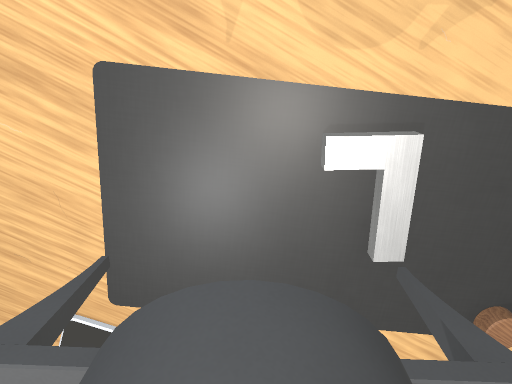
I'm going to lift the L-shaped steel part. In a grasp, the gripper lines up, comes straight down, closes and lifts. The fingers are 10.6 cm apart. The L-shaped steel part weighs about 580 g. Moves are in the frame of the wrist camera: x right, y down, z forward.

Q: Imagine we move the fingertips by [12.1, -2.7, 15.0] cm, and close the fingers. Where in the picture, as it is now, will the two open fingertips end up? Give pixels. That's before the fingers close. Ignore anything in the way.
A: [334, 189] and [460, 194]

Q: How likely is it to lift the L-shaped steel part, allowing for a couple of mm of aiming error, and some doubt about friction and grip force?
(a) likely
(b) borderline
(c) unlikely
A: b
